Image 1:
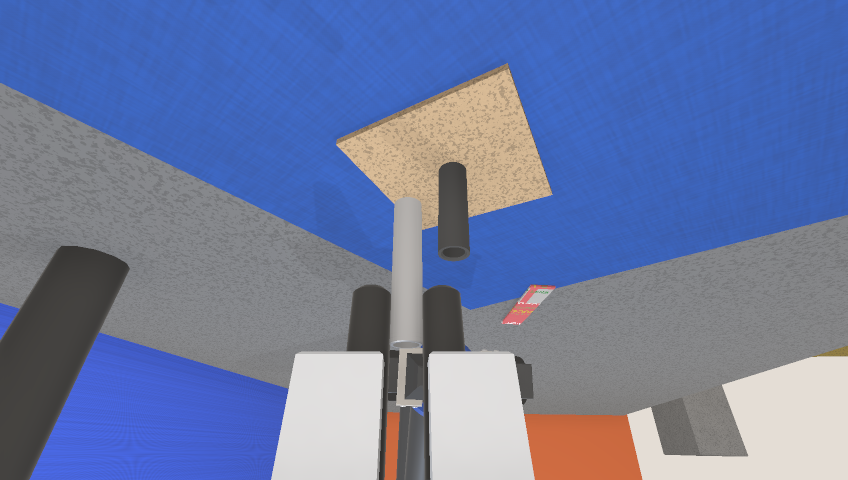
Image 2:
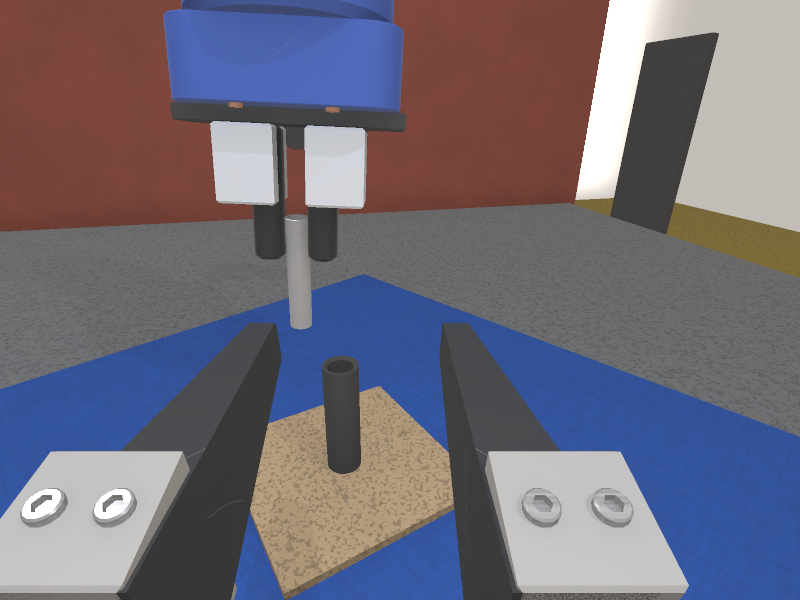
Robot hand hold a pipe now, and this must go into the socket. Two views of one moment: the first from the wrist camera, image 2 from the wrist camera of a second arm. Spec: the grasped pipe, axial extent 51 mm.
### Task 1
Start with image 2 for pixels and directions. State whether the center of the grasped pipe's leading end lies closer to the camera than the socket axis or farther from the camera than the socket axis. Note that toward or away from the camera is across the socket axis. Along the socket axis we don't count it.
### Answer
Farther
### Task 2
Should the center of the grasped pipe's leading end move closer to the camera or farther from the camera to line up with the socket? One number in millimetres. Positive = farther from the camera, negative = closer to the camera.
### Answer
-38.9
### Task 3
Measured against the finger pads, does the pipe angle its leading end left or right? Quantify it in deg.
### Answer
0°
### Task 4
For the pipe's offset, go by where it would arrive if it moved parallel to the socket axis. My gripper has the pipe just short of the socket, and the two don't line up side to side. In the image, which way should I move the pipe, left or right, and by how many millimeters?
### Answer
Right, 15.4 mm
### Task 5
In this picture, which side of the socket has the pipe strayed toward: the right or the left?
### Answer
It has strayed toward the left.
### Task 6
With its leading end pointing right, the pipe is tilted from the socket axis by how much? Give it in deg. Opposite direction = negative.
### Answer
-2
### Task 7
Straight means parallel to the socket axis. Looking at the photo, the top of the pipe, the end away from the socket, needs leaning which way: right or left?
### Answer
left
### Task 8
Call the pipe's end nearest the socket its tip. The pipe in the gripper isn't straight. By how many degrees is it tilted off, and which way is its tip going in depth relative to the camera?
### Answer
2°, tip away from the camera
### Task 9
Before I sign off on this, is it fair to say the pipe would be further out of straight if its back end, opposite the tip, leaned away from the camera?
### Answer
No
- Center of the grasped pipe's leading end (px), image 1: (408, 205)
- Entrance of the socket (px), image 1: (453, 253)
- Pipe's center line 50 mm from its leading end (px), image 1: (406, 341)
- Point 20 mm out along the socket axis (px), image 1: (454, 294)
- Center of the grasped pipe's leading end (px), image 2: (301, 324)
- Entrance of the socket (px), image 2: (340, 365)
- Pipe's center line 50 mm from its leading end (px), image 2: (296, 219)
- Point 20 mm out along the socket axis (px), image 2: (338, 319)
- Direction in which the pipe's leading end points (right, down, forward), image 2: [-0.05, 0.90, 0.43]
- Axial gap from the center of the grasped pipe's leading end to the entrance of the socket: 0.4 mm
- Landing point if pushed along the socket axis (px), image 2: (301, 324)
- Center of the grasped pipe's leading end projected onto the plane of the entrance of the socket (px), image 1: (408, 204)
